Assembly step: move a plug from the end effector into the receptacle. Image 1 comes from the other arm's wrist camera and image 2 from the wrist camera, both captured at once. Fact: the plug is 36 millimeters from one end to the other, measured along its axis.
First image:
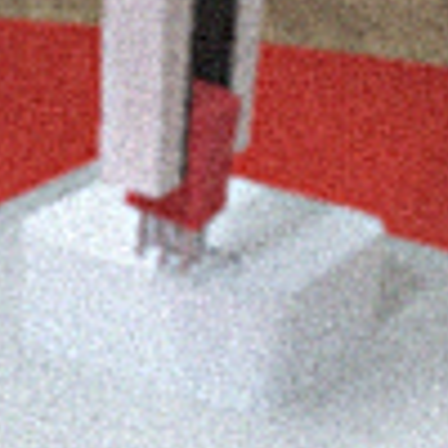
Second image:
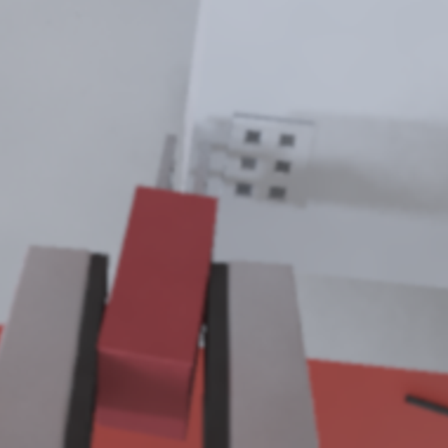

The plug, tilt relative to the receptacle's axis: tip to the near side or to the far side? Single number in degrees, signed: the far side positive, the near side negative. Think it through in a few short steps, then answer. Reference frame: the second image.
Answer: Tip at (187, 164)
30 mm back along its center line: (151, 349)
If it were straight, that would be at (180, 333)
The difference has a component of 19.3 px to the far side
At about 5.74 px/mm, that's 19.3 / 5.74 = 3.4 mm
Its tail end leans asin(3.4 / 30) = 7° that way, so its tip points to the near side
Answer: -7

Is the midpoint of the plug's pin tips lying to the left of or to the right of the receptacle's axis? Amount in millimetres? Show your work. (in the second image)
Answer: Tip at (187, 164), receptacle at (265, 166)
Gap along the axis ≈ 3.0 mm
Pushed straight in, it lands at (187, 151)
Its miss has a component of 78.0 px left
Scale that way ≈ 6.74 px/mm
Offset = 78.0 / 6.74 = 11.6 mm
Answer: Left, 11.6 mm

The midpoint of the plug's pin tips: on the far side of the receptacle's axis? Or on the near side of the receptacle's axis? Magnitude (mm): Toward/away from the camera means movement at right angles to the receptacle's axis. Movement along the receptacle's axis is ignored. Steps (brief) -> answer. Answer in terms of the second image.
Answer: The second image: tip at (187, 164), receptacle at (265, 166)
The first image: tip at (168, 259), receptacle at (205, 255)
Let g be the gap along the axis, d the offset away from the second image's camera, and s the offset to the right in the second image
s ≈ -11.6 mm
In the second image it looks -0.6 mm out along the axis: 0.66 g + 0.75 d + 0.04 s = -0.6
In the first image it looks -1.1 mm out along the axis: 0.92 g - 0.16 d + 0.36 s = -1.1
Solving: g = 2.9 mm, d = -2.7 mm
Answer: Near side, 2.7 mm
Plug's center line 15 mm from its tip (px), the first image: (176, 192)
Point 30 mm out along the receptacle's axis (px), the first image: (216, 113)
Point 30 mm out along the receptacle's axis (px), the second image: (274, 331)
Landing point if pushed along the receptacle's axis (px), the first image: (168, 273)
